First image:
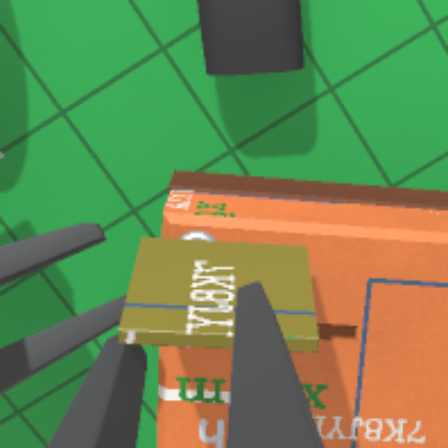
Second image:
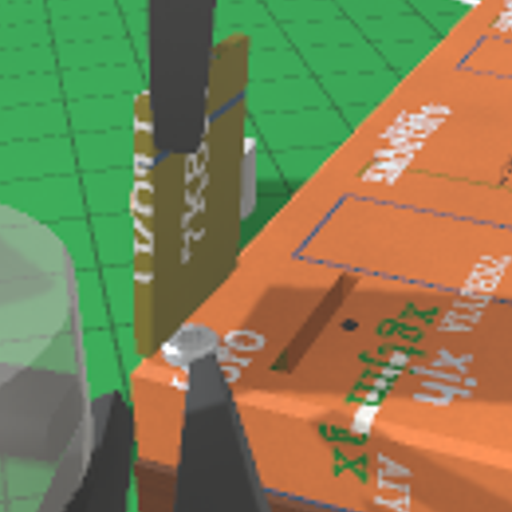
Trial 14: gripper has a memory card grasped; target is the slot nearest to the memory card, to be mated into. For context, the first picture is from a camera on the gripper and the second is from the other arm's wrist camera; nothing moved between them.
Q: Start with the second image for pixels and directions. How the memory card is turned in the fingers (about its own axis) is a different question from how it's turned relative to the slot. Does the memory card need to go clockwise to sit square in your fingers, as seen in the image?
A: No
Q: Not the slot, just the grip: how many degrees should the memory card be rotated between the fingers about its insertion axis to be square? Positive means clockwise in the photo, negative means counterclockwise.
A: -26°
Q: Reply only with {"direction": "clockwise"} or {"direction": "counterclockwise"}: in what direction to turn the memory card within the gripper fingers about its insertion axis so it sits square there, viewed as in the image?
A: {"direction": "counterclockwise"}
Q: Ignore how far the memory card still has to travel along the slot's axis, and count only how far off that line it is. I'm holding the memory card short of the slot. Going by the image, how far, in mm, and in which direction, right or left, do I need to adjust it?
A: 16.0 mm, right
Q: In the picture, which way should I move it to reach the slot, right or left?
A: right
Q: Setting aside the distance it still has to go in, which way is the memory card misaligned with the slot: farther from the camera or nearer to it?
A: Nearer
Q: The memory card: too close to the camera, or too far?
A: Too close
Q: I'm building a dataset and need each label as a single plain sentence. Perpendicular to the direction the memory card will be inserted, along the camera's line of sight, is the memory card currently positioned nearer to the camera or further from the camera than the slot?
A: It is positioned nearer to the camera.
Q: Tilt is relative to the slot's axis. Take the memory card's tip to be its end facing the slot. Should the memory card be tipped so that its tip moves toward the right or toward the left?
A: Its tip should move toward the right.
